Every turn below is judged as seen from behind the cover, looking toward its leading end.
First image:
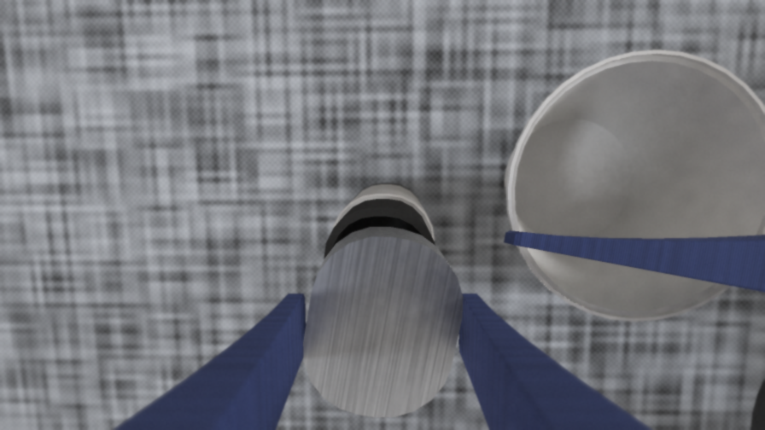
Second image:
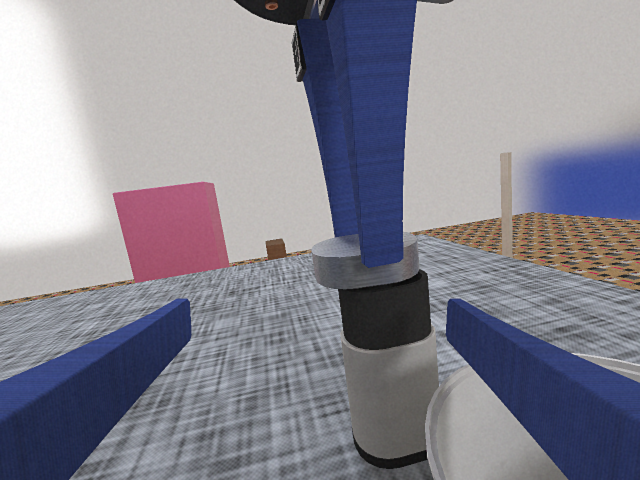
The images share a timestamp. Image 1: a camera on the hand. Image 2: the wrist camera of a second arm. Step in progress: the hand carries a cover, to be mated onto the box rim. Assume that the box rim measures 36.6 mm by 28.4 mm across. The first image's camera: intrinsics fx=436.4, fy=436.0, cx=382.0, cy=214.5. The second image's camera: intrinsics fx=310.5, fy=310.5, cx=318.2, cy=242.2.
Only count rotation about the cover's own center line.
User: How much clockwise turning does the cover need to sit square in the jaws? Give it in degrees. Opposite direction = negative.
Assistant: -10.1
